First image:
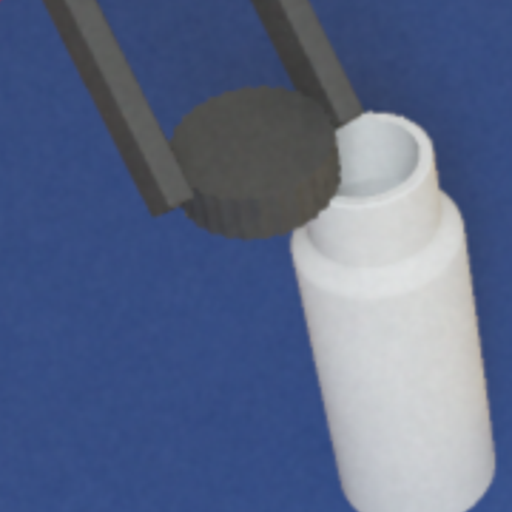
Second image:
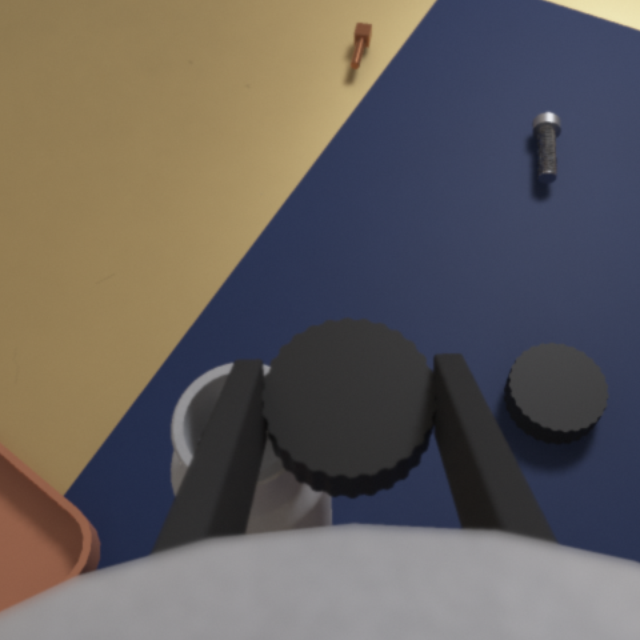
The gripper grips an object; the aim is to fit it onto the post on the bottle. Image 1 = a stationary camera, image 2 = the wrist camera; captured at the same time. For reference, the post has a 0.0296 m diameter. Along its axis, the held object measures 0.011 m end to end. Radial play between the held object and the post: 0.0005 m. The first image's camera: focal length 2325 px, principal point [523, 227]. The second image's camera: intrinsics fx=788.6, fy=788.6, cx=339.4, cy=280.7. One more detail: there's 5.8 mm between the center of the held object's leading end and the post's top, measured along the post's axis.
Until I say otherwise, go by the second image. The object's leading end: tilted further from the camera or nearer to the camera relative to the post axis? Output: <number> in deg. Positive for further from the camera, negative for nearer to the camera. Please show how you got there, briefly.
Leading end at [349, 417]
10 mm back along its center line: [349, 395]
If it were straight, that would be at [350, 396]
The difference has a component of 0.6 px further from the camera
At about 4.63 px/mm, that's 0.6 / 4.63 = 0.1 mm
Its top leans asin(0.1 / 10) = 1° that way, so its leading end points nearer to the camera
=> -1
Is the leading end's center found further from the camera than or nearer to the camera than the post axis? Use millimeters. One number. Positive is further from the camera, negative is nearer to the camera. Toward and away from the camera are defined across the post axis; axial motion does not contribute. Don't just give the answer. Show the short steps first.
The second image: leading end at [349, 417], post at [239, 421]
The first image: leading end at [259, 181], post at [363, 157]
Let g be the gap along the axis, d the offset away from the second image's camera, and s the offset to the right in the second image
s ≈ 23.2 mm
In the second image it looks -5.3 mm out along the axis: 0.42 g + 0.9 d - 0.14 s = -5.3
In the first image it looks -1.2 mm out along the axis: 0.74 g - 0.57 d - 0.36 s = -1.2
Solving: g = 5.8 mm, d = -5.0 mm
=> -5.0
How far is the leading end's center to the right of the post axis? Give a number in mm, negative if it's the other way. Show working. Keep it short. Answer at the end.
Leading end at [349, 417], post at [239, 421]
Gap along the axis ≈ 5.8 mm
Pushed straight on, it lands at [349, 428]
Its miss has a component of 108.3 px to the right
Scale that way ≈ 4.67 px/mm
Offset = 108.3 / 4.67 = 23.2 mm
=> +23.2
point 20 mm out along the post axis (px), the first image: [351, 87]
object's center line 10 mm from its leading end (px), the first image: [252, 146]
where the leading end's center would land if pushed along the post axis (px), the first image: [263, 201]
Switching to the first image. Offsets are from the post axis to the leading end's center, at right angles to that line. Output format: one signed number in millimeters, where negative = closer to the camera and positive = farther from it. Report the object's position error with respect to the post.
-7.4
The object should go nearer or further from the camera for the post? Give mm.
Further, 7.4 mm.
